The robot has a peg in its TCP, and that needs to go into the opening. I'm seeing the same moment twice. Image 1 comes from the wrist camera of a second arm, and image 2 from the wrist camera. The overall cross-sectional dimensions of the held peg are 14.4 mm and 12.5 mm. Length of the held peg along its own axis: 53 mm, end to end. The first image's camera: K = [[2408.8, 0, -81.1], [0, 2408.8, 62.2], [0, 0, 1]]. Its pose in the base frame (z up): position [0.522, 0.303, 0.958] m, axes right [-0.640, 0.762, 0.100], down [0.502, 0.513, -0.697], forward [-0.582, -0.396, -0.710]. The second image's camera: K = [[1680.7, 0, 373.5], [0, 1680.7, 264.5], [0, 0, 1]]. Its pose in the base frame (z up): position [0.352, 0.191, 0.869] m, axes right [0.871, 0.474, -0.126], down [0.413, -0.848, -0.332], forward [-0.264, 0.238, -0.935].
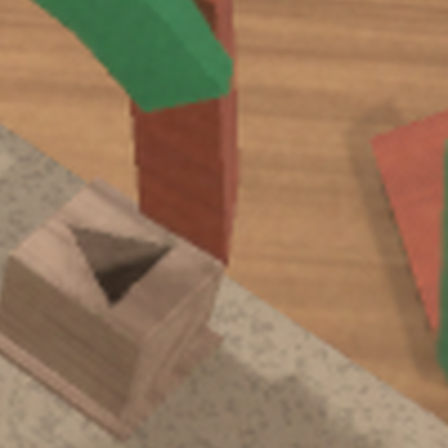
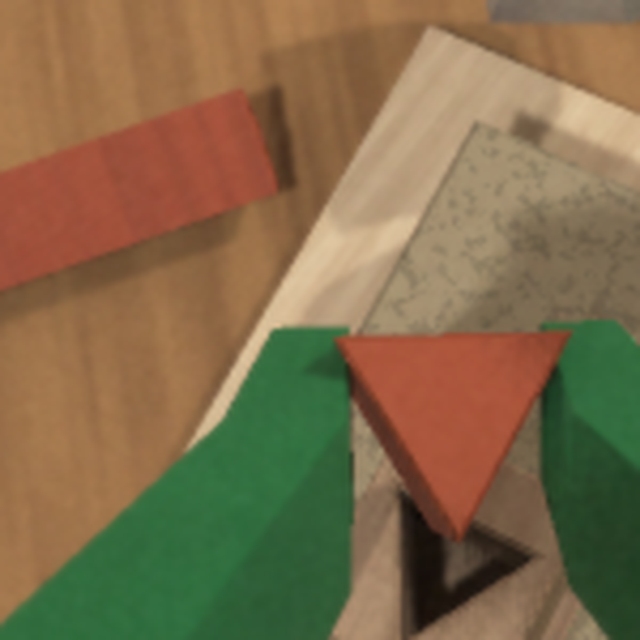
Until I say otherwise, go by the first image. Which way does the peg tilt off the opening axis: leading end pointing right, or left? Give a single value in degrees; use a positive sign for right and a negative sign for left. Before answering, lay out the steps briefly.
Leading end at [202, 220]
20 mm back along its center line: [196, 127]
If it were straight, that would be at [231, 117]
The difference has a component of 30.9 px left
At about 7.98 px/mm, that's 30.9 / 7.98 = 3.9 mm
Its top leans asin(3.9 / 20) = 11° that way, so its leading end points right
=> 11
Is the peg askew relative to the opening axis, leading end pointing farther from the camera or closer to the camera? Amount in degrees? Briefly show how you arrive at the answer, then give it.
Leading end at [202, 220]
20 mm back along its center line: [196, 127]
If it were straight, that would be at [231, 117]
The difference has a component of 15.0 px closer to the camera
At about 5.62 px/mm, that's 15.0 / 5.62 = 2.7 mm
Its top leans asin(2.7 / 20) = 8° that way, so its leading end points farther from the camera
=> 8 deg farther
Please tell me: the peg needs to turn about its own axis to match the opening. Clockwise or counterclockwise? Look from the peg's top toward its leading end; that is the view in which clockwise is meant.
Clockwise
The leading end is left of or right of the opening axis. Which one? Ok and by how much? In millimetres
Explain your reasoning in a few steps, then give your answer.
Leading end at [202, 220], opening at [118, 256]
Gap along the axis ≈ 10.3 mm
Pushed straight in, it lands at [188, 269]
Its miss has a component of 71.0 px right
Scale that way ≈ 7.43 px/mm
Offset = 71.0 / 7.43 = 9.6 mm
=> 9.6 mm right
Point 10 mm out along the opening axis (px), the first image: [130, 208]
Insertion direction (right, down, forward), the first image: [-0.10, 0.70, 0.71]
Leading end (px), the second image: [428, 435]
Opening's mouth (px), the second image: [444, 561]
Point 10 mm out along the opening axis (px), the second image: [434, 542]
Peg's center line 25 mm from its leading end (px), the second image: [438, 423]
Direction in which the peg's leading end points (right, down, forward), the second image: [0.00, 0.14, 0.99]
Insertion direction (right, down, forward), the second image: [0.13, 0.33, 0.93]
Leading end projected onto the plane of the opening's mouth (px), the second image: [438, 461]
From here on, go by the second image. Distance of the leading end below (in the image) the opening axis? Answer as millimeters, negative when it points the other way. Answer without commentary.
-9.6
